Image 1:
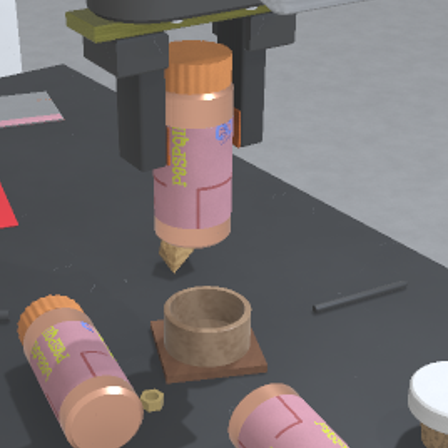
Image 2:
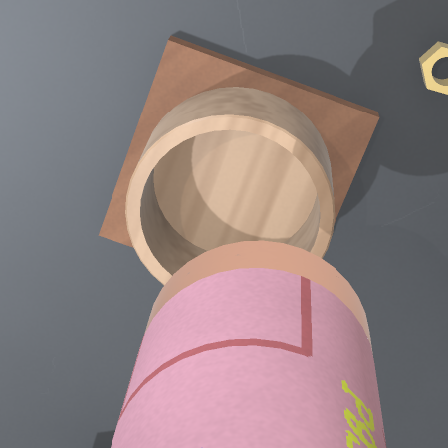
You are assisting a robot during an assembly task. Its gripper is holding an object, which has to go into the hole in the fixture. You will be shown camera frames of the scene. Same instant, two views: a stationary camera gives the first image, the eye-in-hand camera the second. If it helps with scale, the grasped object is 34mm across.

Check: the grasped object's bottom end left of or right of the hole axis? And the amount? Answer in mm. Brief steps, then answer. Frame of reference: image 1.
Leading end at x=192, y=232, hole at x=207, y=308
Gap along the axis ≈ 41.8 mm
Pushed straight in, it lands at x=193, y=311
Its miss has a component of 14.4 px left
Scale that way ≈ 2.11 px/mm
Offset = 14.4 / 2.11 = 6.8 mm
Final answer: 6.8 mm left
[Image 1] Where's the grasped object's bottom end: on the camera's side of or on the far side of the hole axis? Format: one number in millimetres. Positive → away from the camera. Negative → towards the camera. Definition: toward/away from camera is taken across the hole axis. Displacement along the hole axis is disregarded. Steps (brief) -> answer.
Image 1: leading end at x=192, y=232, hole at x=207, y=308
Image 2: leading end at x=259, y=335, hole at x=230, y=215
Let g be the gap along the axis, d the offset away from image 1's camera, and s the offset to the right in image 1
s ≈ -6.8 mm
In image 1 it looks 33.8 mm out along the axis: 0.85 g + 0.53 d = 33.8
In image 2 it looks 17.4 mm out along the axis: 0.42 g + 0.84 d - 0.35 s = 17.4
Solving: g = 41.6 mm, d = -2.9 mm
Final answer: -2.9
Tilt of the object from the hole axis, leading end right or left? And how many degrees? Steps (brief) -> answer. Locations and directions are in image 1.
Leading end at x=192, y=232
50 mm back along its center line: x=192, y=127
If it were straight, that would be at x=192, y=127
The difference has a component of 0.0 px right
At about 2.37 px/mm, that's 0.0 / 2.37 = 0.0 mm
Its tail end leans asin(0.0 / 50) = 0° that way
Final answer: 0 degrees
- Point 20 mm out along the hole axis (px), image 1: x=207, y=271
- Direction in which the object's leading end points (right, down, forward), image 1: [-0.01, 0.83, 0.55]
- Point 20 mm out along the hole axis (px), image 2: x=222, y=262
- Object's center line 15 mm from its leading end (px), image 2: x=254, y=394
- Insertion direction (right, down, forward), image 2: [0.00, -0.26, 0.97]
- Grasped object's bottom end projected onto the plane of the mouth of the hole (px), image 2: x=267, y=220
